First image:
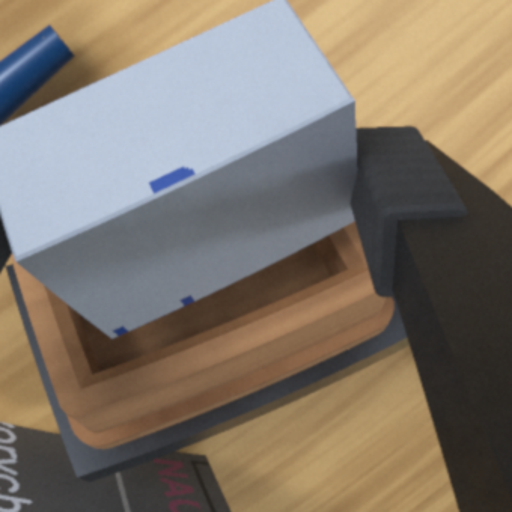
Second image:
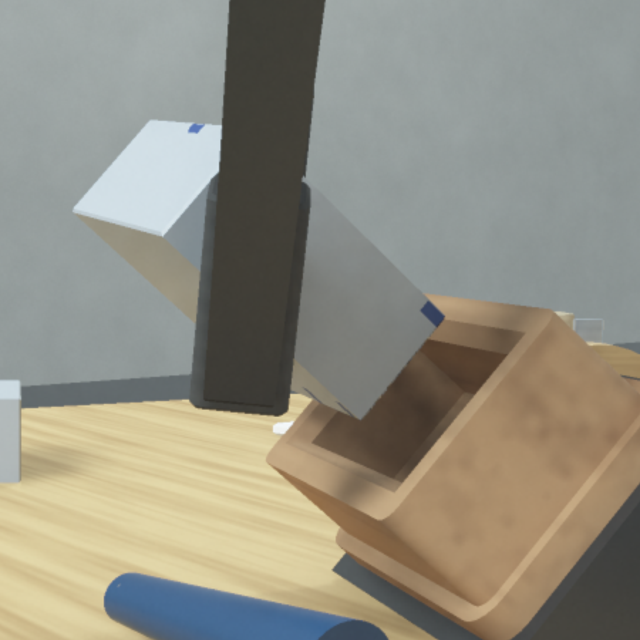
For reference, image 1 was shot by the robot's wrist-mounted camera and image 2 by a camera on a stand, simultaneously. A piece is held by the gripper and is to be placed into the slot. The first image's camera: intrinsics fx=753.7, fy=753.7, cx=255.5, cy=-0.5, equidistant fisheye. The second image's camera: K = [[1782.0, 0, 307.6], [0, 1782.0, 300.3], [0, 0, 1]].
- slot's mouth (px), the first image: (196, 263)
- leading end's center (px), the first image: (212, 234)
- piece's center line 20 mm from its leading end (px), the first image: (180, 170)
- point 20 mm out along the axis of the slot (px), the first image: (183, 202)
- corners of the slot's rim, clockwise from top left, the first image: (48, 256), (291, 162), (349, 264), (89, 371)
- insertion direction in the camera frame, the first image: [0.01, 0.66, 0.75]
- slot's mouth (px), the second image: (395, 392)
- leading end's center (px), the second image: (340, 346)
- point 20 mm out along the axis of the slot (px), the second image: (274, 282)
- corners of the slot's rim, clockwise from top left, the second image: (391, 323), (507, 345), (400, 475), (299, 433)
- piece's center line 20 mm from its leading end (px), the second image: (225, 237)
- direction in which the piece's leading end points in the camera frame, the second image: [0.68, 0.64, 0.36]
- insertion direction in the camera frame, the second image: [0.72, 0.66, 0.24]
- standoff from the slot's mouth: 8.0 mm
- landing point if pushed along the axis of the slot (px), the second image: (387, 389)
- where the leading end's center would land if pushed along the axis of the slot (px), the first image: (216, 256)
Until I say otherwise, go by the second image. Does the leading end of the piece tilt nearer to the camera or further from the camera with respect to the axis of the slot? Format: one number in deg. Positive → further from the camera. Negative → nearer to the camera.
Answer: 7
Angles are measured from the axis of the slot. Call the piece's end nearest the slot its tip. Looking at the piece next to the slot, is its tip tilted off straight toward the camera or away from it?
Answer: Its tip is tilted off away from the camera.
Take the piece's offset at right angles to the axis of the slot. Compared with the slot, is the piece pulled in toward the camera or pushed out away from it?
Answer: Pushed out
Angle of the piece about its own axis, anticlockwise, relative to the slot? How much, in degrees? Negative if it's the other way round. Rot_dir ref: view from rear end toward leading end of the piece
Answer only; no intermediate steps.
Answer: 1
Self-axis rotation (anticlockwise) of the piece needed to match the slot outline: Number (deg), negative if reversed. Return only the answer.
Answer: -1
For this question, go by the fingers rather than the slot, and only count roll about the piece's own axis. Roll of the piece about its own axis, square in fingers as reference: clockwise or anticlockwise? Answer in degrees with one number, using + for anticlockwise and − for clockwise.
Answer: 25
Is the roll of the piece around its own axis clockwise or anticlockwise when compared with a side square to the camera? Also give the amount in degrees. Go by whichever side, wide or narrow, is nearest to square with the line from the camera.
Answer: anticlockwise, 10 degrees
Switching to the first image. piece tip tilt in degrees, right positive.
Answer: 7
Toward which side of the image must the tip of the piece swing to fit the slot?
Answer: Left
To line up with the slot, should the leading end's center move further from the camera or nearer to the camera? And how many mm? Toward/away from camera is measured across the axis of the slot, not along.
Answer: nearer, 0.6 mm
